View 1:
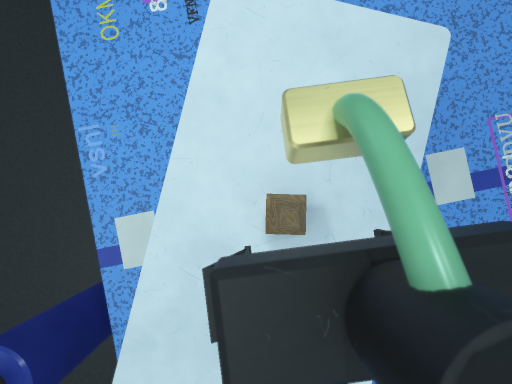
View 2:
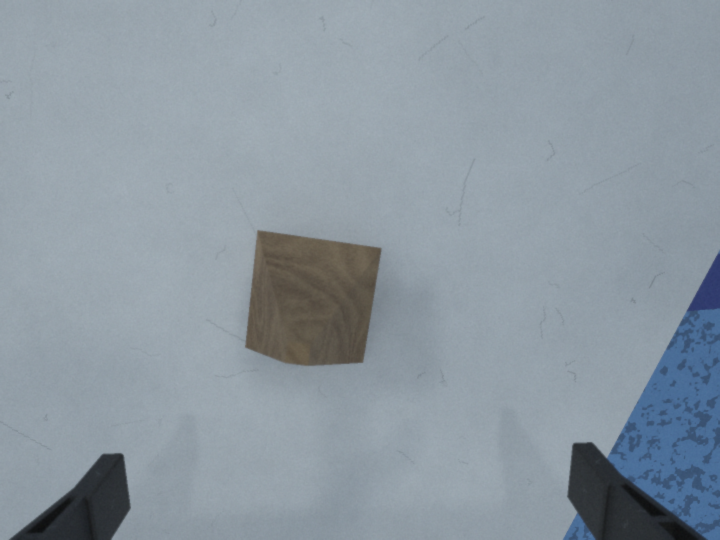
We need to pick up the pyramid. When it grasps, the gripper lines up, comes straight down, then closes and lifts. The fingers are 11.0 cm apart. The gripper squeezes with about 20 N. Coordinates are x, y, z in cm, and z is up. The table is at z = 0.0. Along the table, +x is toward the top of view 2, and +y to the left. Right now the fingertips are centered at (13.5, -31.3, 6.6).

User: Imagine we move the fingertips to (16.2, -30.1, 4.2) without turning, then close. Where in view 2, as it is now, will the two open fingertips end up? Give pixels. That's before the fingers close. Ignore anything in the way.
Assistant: (112, 343) and (497, 336)

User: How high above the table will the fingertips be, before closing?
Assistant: 4.2 cm

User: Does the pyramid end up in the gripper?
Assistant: Yes
